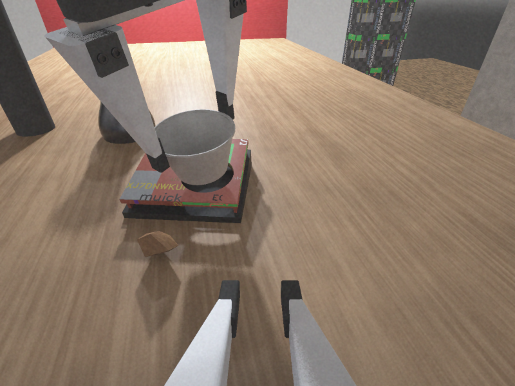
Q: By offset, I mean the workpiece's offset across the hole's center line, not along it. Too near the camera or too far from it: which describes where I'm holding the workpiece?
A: Too near the camera.

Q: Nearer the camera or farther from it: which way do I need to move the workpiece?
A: Farther from it.

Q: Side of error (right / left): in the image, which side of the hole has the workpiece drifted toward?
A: Left

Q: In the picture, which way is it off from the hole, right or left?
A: left

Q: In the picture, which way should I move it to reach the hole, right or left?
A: right
